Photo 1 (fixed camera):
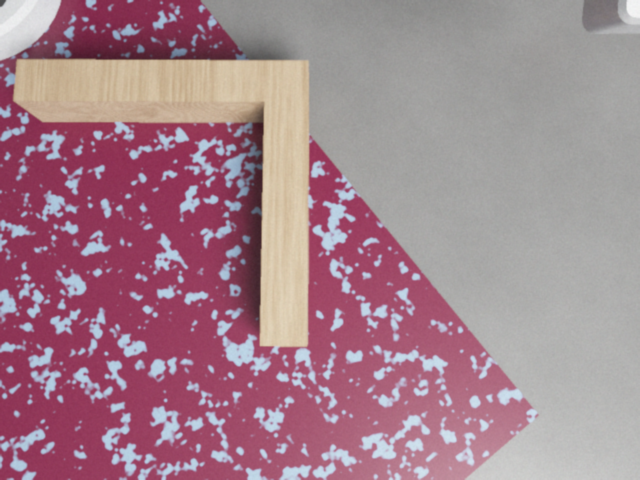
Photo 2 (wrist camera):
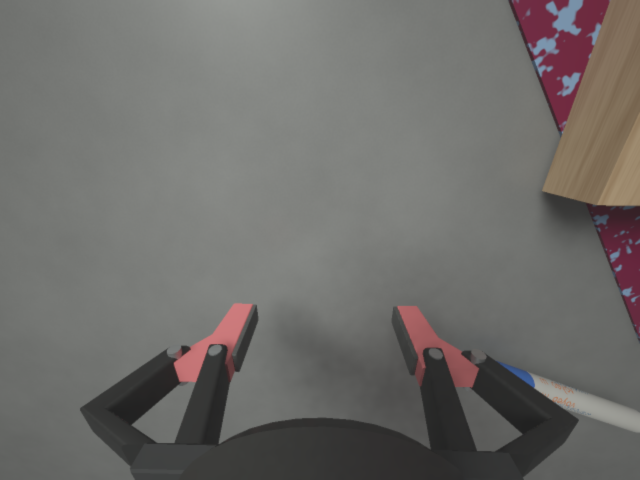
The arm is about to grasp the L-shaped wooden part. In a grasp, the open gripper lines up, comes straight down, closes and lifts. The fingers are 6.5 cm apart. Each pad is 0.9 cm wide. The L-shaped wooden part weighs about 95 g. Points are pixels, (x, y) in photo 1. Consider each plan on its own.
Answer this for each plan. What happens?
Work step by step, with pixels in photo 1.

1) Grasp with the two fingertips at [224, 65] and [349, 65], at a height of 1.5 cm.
Way in: a finger hits the L-shaped wooden part at [197, 61].
Answer: A finger hits the L-shaped wooden part on the way in.

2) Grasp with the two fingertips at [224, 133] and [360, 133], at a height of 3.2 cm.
Way in: clear.
Between the pads: nothing. They close 0.3 cm short of it.
Answer: The fingers miss it, and close on air.

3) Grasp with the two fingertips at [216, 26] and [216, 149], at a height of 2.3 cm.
Way in: clear.
The fingers overlap it by 0.5 cm from their tips.
Width at the pads: 2.1 cm
Once gripped, the pads press on it head-on.
Weight: about 95 g
Center of mass: [221, 150], 3.2 cm horizontally from the middle of where it's gripped
The pads can hold that.
Answer: It's held firmly, and lifts cleanly.

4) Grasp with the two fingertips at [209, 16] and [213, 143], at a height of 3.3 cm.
Way in: clear.
Between the pads: nothing. They close 0.5 cm short of it.
Answer: The fingers miss it, and close on air.

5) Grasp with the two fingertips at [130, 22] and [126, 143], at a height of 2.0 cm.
Way in: clear.
The fingers overlap it by 0.8 cm from their tips.
Width at the pads: 2.1 cm
Once gripped, the pads press on it head-on.
Weight: about 95 g
Center of mass: [221, 150], 5.7 cm horizontally from the middle of where it's gripped
The pads can hold that.
Answer: It's held firmly, and lifts cleanly.

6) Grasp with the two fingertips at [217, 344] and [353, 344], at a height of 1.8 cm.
Way in: clear.
The fingers overlap it by 1.1 cm from their tips.
Width at the pads: 2.1 cm
Once gripped, the pads press on it head-on.
Weight: about 95 g
Center of mass: [221, 150], 10.2 cm horizontally from the middle of where it's gripped
The pads can hold that.
Answer: It's held firmly, and lifts cleanly.
